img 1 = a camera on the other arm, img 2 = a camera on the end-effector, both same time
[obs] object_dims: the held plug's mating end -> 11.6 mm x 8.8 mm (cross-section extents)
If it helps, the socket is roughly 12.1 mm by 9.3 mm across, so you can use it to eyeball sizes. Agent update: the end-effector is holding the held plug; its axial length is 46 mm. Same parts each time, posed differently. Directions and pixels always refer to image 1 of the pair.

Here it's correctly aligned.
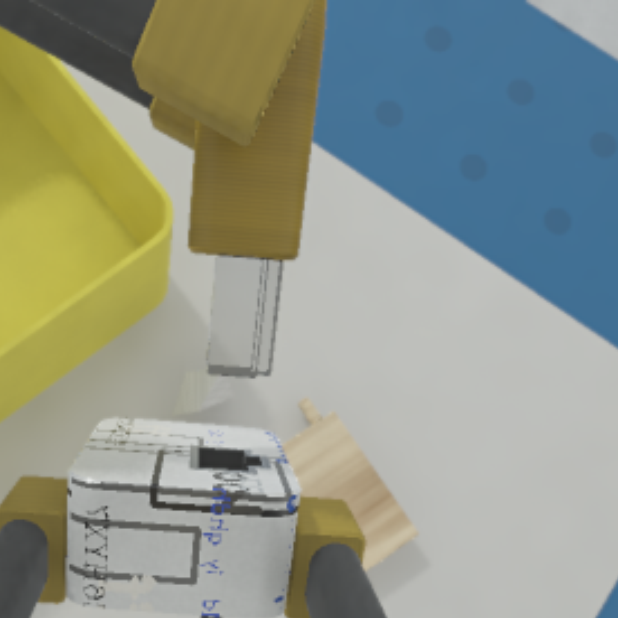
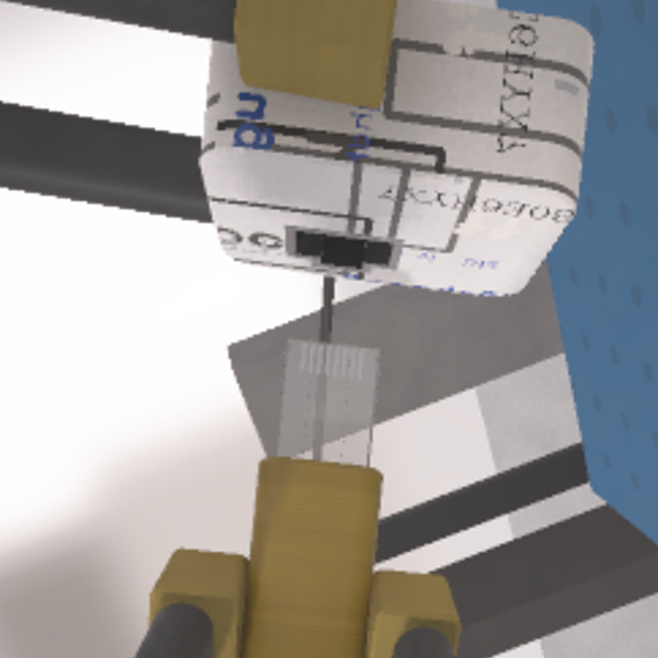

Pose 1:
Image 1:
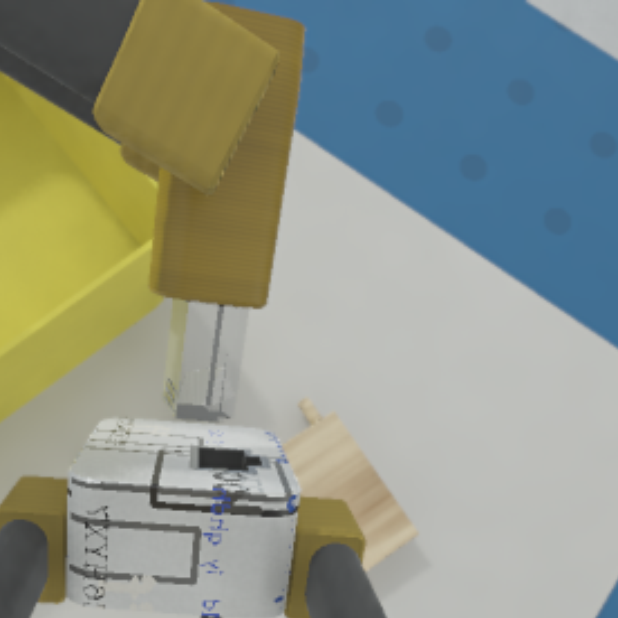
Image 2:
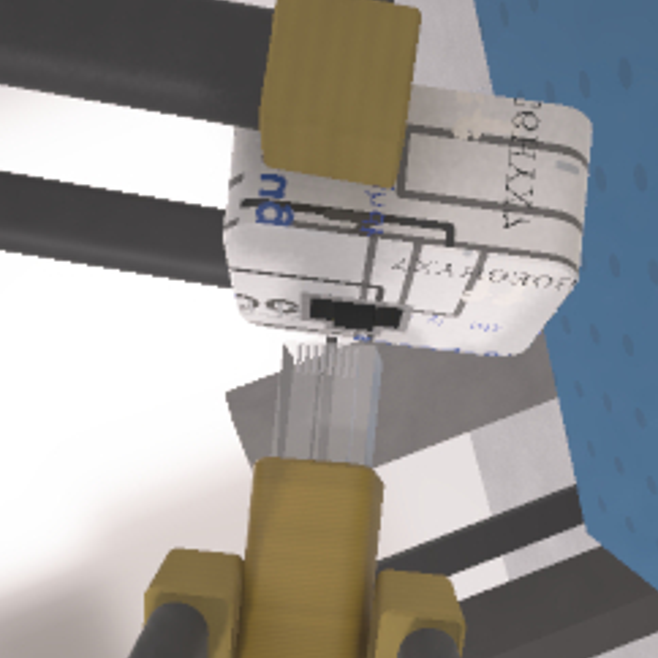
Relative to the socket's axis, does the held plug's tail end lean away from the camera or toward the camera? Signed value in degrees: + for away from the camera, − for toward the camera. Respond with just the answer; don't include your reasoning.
0
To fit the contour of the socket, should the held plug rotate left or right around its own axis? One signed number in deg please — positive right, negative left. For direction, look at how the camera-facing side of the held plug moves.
-12
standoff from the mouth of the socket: 7.0 mm

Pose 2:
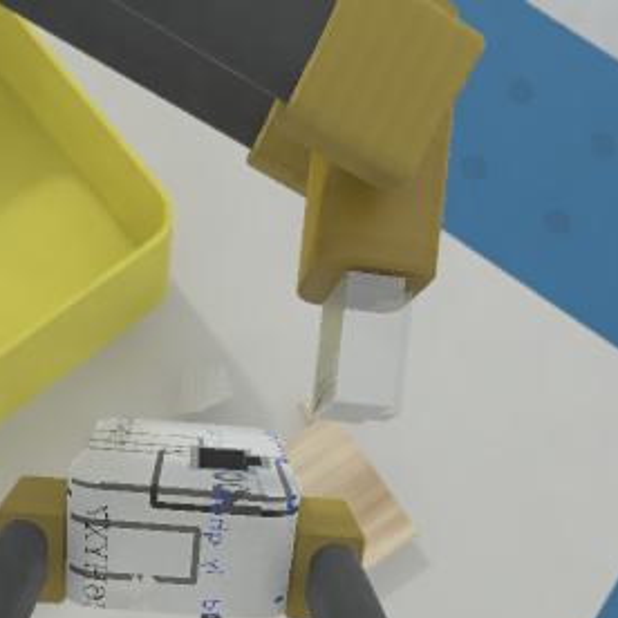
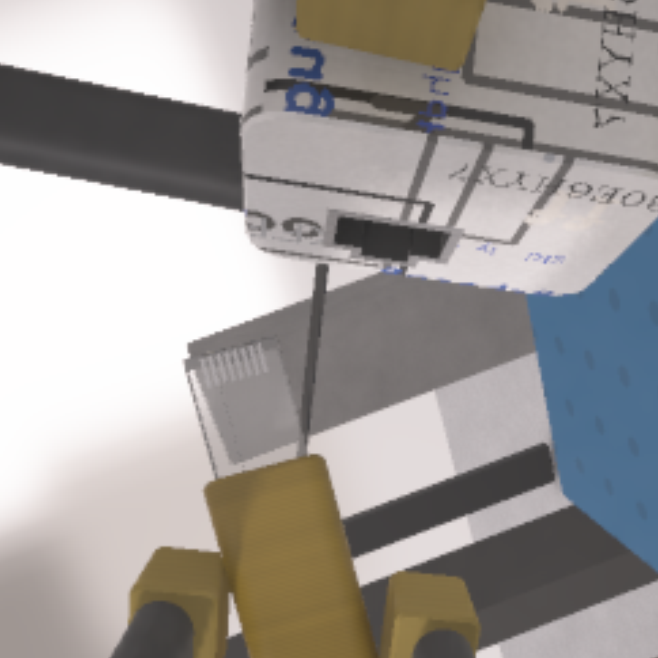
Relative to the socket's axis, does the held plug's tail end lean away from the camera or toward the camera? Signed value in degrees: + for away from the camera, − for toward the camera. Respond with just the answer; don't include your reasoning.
21
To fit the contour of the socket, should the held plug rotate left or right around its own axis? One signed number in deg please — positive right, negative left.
-3
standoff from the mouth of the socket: 10.9 mm

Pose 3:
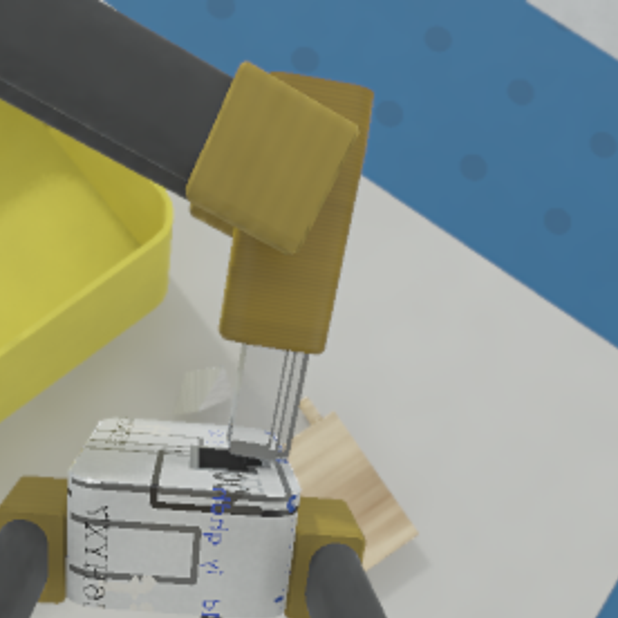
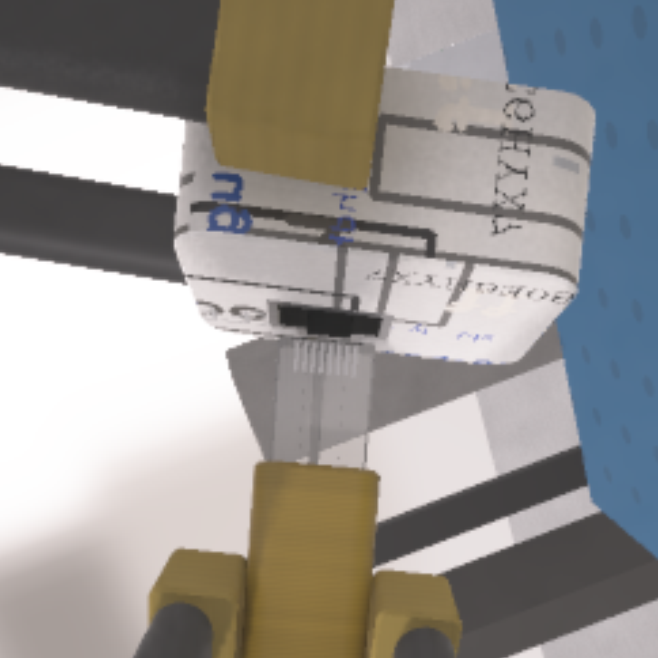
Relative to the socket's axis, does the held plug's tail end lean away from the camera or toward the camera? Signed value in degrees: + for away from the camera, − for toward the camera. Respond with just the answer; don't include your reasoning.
2
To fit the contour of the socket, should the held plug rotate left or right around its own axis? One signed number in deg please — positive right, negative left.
0
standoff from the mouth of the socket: 1.8 mm

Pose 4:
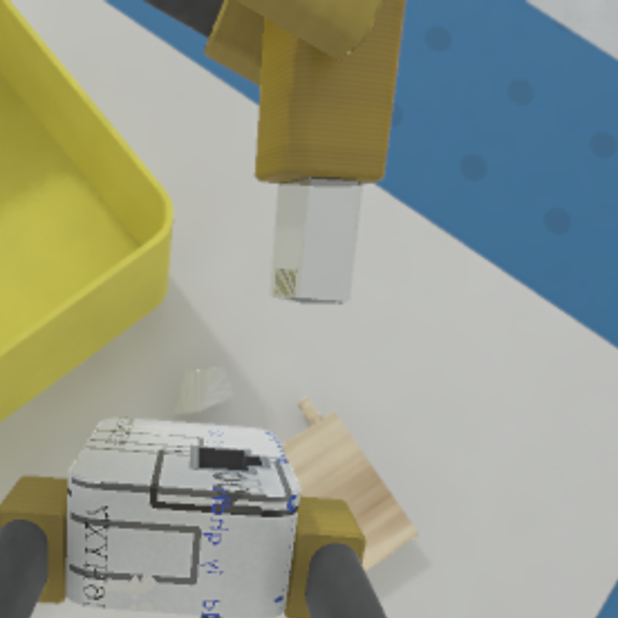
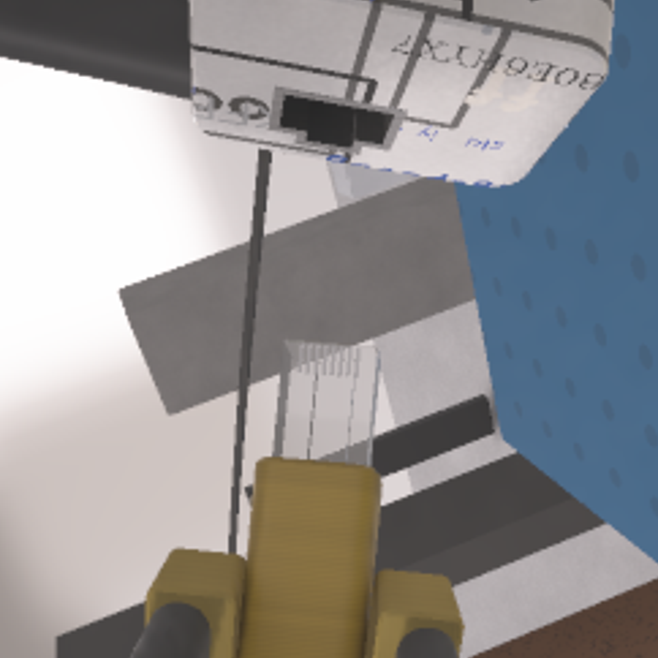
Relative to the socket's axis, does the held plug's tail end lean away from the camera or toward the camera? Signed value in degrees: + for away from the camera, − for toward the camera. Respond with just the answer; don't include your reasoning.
-1
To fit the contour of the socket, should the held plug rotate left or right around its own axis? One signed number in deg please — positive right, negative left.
-14
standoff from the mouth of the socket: 22.8 mm
